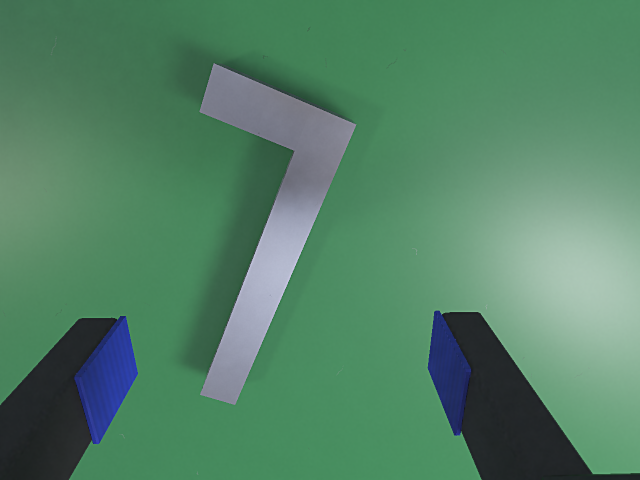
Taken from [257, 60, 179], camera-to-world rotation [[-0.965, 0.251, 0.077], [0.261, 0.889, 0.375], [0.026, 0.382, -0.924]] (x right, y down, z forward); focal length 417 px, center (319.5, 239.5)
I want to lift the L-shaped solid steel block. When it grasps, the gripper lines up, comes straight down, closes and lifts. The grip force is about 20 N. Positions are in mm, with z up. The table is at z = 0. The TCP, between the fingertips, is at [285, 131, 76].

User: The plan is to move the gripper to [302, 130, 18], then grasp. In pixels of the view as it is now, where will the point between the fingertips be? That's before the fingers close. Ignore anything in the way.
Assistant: [252, 268]

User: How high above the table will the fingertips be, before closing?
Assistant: 18 mm

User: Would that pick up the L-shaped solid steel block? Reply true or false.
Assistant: false

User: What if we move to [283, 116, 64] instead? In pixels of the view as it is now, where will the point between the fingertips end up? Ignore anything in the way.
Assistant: [279, 278]

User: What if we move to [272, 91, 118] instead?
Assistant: [271, 286]

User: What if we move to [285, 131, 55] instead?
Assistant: [286, 306]

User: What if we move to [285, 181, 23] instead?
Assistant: [321, 358]

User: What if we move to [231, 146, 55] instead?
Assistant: [447, 303]

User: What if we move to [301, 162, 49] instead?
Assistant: [272, 373]

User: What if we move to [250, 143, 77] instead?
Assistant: [406, 348]

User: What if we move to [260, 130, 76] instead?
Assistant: [363, 320]
